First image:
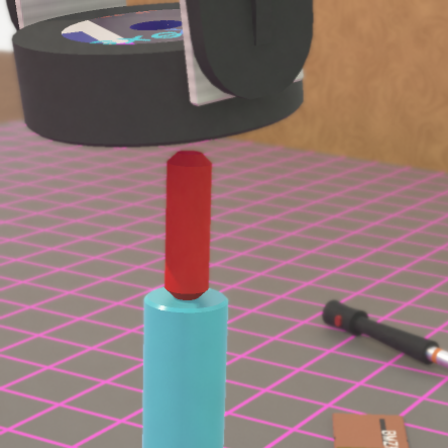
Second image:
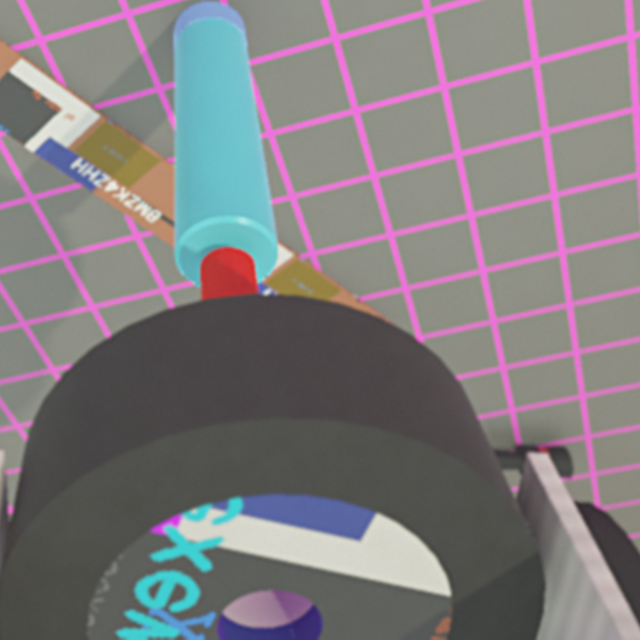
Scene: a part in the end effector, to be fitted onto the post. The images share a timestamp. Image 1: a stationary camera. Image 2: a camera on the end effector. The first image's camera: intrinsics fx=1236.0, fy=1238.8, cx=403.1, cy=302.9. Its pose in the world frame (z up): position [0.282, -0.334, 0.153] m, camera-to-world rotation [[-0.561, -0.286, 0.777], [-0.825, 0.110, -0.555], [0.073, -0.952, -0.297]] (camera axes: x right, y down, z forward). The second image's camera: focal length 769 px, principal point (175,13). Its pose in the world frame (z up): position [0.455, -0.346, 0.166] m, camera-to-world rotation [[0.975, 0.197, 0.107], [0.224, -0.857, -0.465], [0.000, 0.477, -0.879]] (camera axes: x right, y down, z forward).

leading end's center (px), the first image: (167,111)
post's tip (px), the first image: (189,152)
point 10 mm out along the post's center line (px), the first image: (190,95)
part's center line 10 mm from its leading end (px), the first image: (160,52)
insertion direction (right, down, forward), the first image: [-0.07, 0.95, 0.30]
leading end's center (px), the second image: (251,473)
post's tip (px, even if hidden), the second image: (240,432)
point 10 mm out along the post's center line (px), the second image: (247,524)
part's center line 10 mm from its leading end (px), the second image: (263,571)
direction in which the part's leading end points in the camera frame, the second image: [-0.02, -0.34, 0.94]
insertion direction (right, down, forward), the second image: [0.00, -0.48, 0.88]
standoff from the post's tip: 8 mm
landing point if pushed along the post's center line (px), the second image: (245,406)
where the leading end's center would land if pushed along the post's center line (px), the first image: (166,154)
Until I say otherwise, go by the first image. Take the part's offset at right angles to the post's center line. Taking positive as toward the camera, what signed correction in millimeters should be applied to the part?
-3 mm
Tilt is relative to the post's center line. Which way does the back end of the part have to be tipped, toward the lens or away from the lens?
Away from the lens
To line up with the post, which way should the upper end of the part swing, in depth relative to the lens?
Away from the lens
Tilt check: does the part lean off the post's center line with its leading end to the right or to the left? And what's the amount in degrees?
7° right
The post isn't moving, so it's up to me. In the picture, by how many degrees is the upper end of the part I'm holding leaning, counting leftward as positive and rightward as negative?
7°
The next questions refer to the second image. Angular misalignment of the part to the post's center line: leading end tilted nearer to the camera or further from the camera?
further
